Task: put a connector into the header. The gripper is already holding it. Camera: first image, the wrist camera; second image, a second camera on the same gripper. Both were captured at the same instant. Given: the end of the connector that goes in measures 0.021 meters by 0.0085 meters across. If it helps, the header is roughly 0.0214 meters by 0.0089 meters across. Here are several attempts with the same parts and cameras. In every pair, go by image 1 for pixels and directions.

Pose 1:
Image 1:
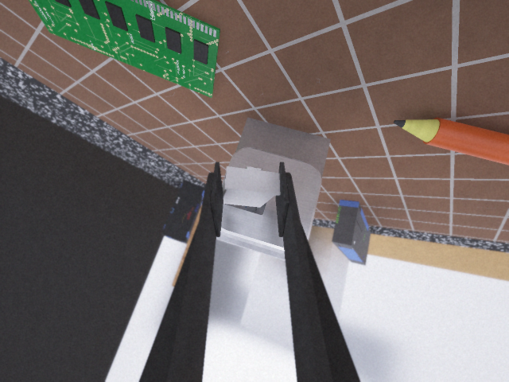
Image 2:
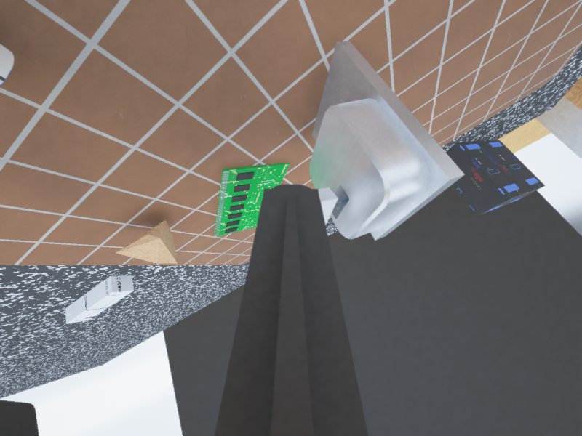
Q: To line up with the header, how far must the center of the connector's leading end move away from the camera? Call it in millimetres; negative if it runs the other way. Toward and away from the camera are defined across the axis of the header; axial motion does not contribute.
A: -1.0
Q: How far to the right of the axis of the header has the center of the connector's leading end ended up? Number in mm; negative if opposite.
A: -1.9
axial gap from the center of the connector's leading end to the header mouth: 5.8 mm

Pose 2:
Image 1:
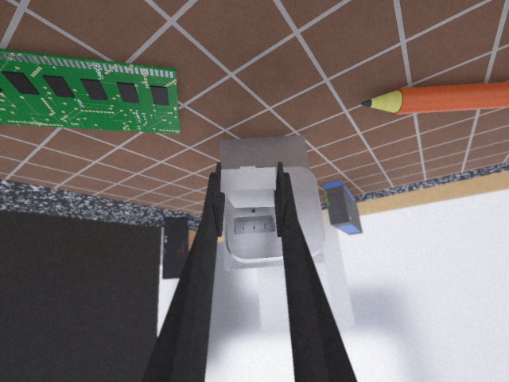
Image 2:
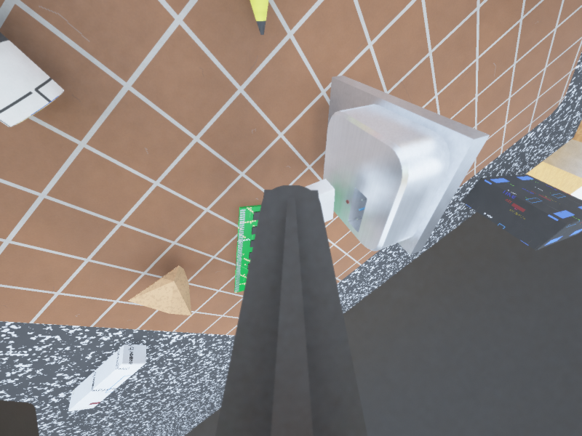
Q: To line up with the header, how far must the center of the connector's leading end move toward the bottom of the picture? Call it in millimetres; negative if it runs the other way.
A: +11.6
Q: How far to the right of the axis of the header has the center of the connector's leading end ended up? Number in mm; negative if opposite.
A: -0.1
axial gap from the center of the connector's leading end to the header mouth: 7.7 mm

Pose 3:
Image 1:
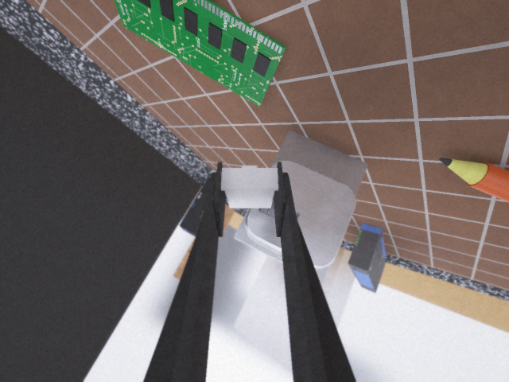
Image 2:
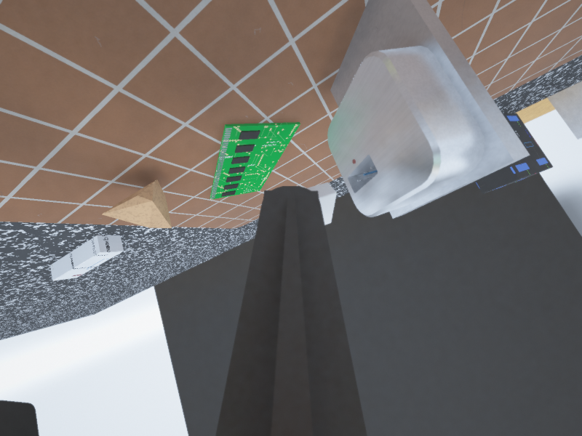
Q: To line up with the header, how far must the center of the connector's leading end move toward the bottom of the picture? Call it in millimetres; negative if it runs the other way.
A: +3.5
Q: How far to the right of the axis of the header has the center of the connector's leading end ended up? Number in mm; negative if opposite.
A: -15.8
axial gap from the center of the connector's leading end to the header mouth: 11.6 mm
